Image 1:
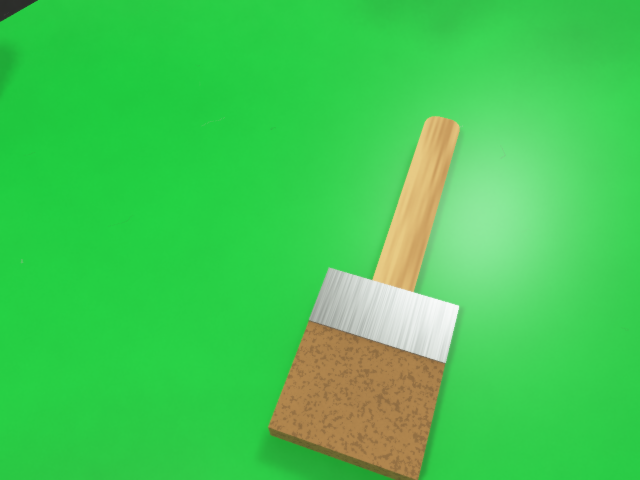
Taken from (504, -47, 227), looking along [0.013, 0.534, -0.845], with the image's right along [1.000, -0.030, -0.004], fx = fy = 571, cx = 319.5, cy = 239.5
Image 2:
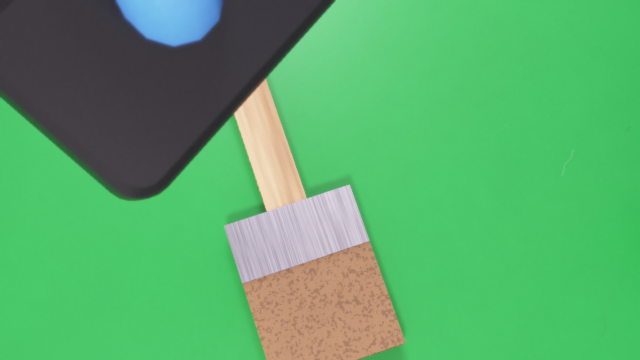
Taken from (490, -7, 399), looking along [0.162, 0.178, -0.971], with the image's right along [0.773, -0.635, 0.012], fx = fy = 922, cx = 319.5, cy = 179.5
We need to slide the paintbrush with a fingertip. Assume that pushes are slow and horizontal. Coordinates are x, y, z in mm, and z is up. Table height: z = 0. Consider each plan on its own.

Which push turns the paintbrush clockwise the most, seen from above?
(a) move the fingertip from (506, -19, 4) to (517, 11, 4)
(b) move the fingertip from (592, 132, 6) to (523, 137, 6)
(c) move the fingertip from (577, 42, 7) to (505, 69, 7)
(c)

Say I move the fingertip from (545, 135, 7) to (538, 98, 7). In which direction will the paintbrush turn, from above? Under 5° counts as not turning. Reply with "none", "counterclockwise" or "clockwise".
none

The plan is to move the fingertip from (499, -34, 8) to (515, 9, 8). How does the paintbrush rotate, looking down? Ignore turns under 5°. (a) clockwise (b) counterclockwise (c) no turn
c

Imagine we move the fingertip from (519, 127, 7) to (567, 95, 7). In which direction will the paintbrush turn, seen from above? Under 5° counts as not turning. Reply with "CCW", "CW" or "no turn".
CW

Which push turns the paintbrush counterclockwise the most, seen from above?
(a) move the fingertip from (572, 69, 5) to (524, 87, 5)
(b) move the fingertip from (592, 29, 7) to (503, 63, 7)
(a)

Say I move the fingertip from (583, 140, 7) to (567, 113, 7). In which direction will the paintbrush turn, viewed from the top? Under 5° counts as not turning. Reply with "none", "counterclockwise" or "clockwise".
none

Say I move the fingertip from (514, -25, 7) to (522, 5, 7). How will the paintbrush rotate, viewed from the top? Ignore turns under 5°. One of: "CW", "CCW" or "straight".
straight
